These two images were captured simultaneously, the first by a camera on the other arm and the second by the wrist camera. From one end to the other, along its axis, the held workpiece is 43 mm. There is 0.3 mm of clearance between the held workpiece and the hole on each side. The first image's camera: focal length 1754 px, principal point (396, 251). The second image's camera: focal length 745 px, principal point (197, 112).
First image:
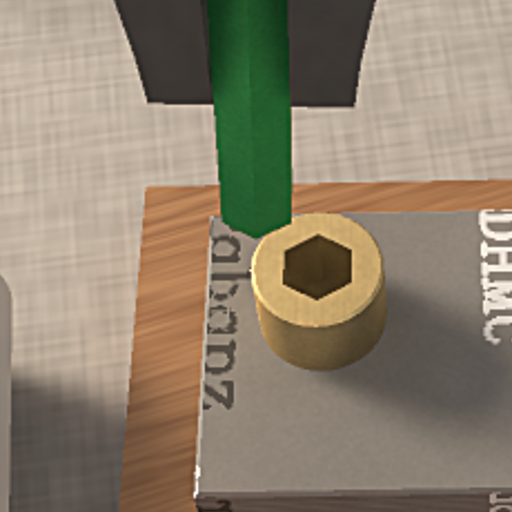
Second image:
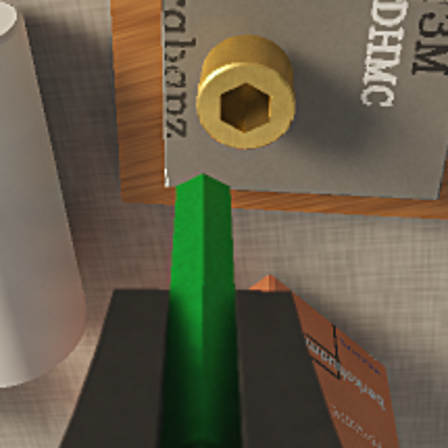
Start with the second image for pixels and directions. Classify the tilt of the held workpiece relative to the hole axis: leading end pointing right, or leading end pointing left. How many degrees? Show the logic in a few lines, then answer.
Leading end at (203, 196)
30 mm back along its center line: (202, 360)
If it were straight, that would be at (181, 359)
The difference has a component of 20.4 px right
At about 9.34 px/mm, that's 20.4 / 9.34 = 2.2 mm
Its tail end leans asin(2.2 / 30) = 4° that way, so its leading end points left
=> Left, 4°

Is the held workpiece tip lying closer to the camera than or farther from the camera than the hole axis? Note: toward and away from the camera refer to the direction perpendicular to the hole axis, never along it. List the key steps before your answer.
The second image: leading end at (203, 196), hole at (245, 108)
The first image: leading end at (257, 208), hole at (317, 266)
Let g be the gap along the axis, d the offset away from the second image's camera, and s the offset to the right in the second image
s ≈ -5.0 mm
In the second image it looks 12.9 mm out along the axis: 0.48 g + 0.88 d + 0.04 s = 12.9
In the first image it looks 7.1 mm out along the axis: 0.52 g - 0.84 d - 0.16 s = 7.1
Solving: g = 19.2 mm, d = 4.4 mm
=> Farther

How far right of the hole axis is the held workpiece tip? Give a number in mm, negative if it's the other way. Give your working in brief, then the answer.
Leading end at (203, 196), hole at (245, 108)
Gap along the axis ≈ 19.1 mm
Pushed straight in, it lands at (212, 128)
Its miss has a component of 30.8 px left
Scale that way ≈ 6.14 px/mm
Offset = 30.8 / 6.14 = 5.0 mm
=> -5.0
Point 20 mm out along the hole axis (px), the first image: (305, 172)
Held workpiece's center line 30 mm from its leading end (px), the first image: (251, 34)
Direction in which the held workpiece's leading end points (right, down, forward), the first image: [-0.05, 0.53, 0.85]
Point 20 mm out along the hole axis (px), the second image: (241, 177)
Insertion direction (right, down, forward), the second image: [0.08, -0.48, 0.87]
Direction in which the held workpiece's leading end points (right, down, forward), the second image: [0.01, -0.48, 0.87]
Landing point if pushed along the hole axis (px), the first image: (272, 297)

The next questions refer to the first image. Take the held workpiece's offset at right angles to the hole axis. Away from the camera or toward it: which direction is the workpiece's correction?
Away from the camera.

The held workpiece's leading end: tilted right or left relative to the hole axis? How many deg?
Left, 4°

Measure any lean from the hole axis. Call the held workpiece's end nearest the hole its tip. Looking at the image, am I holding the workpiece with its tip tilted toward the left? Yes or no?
Yes
